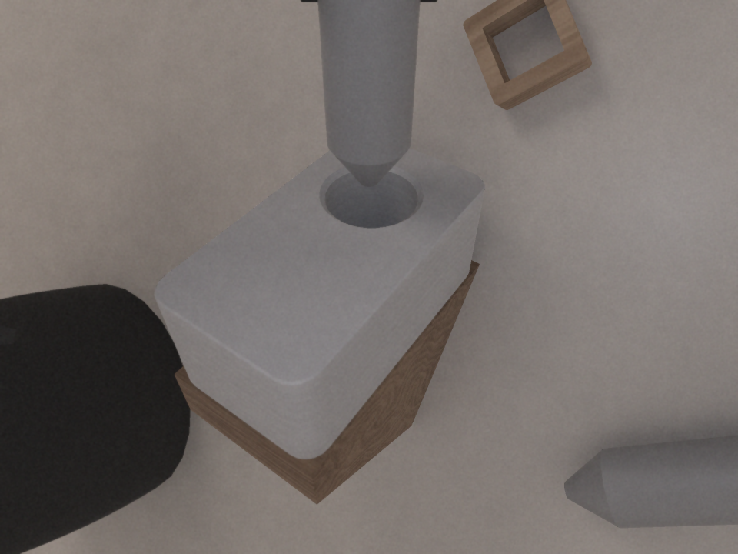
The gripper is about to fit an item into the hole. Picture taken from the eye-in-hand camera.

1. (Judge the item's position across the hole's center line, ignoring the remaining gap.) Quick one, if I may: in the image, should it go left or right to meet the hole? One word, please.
right

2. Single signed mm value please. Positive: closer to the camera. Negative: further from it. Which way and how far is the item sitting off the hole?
-0.8

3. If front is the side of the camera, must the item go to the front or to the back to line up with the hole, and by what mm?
To the front, 0.8 mm.

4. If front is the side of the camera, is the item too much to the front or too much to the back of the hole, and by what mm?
Too much to the back, 0.8 mm.
